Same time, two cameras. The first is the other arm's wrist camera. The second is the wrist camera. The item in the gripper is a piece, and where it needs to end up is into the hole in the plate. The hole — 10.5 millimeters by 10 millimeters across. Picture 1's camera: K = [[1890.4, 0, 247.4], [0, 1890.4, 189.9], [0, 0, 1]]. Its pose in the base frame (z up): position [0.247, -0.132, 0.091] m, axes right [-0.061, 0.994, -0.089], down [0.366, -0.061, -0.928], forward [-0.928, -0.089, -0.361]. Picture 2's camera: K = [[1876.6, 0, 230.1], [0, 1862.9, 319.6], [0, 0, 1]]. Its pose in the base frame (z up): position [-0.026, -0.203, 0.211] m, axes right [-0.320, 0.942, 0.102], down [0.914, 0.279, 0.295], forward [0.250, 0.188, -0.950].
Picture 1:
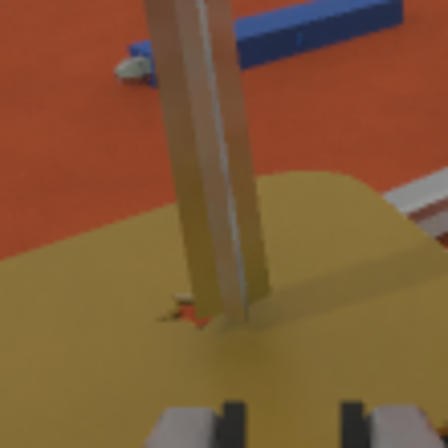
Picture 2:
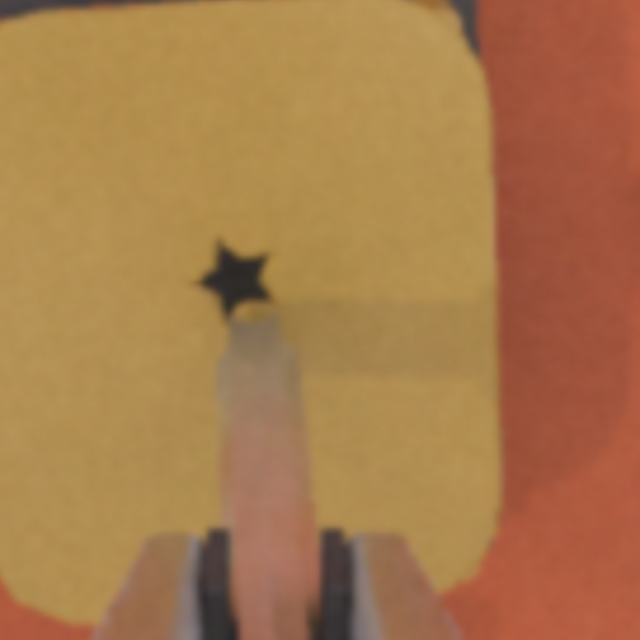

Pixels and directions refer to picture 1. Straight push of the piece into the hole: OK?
No. Tilt the piece's rear end 3° left and 9° away from the camera, pivoting on its leading end. Turn it 20° clockwise, as seen from its rear end. Move the piece 0.36 cm left and 0.67 cm away from the camera. Then guide it straight in.

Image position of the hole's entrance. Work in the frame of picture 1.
(201, 305)

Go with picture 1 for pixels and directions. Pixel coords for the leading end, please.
(229, 299)

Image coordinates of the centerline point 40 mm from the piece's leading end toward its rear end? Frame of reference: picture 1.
(185, 16)

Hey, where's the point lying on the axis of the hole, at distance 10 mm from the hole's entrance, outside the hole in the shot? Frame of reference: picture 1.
(185, 236)

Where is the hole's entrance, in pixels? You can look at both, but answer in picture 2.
(236, 282)

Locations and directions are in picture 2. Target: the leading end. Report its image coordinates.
(256, 345)

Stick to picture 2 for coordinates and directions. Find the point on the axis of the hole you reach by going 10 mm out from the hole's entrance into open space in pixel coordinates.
(235, 306)

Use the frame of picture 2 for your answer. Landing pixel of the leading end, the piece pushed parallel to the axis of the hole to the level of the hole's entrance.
(256, 337)

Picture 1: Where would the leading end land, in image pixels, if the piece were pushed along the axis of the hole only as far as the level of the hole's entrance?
(234, 321)

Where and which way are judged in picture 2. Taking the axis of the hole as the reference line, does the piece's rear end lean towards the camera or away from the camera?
away

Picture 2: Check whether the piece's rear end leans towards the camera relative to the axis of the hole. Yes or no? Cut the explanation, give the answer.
no
